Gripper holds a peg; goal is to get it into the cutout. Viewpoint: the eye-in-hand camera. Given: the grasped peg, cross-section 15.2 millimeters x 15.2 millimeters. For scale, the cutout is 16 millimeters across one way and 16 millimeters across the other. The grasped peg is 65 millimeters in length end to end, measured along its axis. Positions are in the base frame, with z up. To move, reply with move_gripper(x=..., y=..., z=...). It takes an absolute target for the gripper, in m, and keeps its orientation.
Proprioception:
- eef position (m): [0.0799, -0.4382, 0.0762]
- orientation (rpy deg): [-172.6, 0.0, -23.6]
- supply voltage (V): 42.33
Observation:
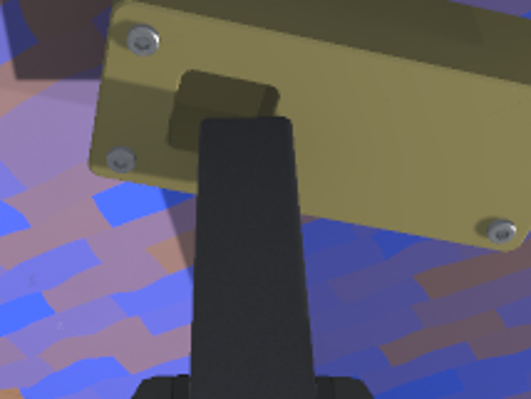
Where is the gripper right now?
[0.0799, -0.4382, 0.0762]
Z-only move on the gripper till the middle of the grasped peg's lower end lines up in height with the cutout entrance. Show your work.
Now at [0.0799, -0.4382, 0.0762]
Move by [0.0000, 0.0000, -0.0005]
x: 0.0799 + 0.0000 = 0.0799
y: -0.4382 + 0.0000 = -0.4382
z: 0.0762 - 0.0005 = 0.0757
Answer: move_gripper(x=0.0799, y=-0.4382, z=0.0757)
